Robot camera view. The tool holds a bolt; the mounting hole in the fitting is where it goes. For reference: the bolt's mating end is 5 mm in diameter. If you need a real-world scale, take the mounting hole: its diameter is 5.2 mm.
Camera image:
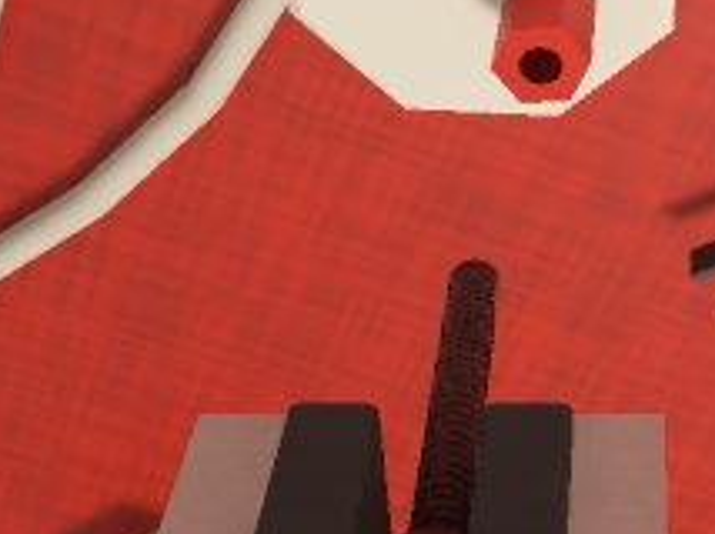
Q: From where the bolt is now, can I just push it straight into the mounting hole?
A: Not yet. Swing the bolt's tail end 2° away from the camera, pivoting on its leading end. Shift the bolt 0.0034 m right and 0.0024 m toward the camera. Then slide it straight in.
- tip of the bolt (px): x=475, y=277
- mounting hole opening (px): x=540, y=66
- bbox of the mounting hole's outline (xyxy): [518, 47, 563, 84]
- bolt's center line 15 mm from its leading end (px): x=459, y=390

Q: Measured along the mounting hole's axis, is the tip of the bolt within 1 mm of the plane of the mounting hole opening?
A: no
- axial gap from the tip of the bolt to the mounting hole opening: 0.0334 m
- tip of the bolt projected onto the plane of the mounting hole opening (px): x=508, y=78
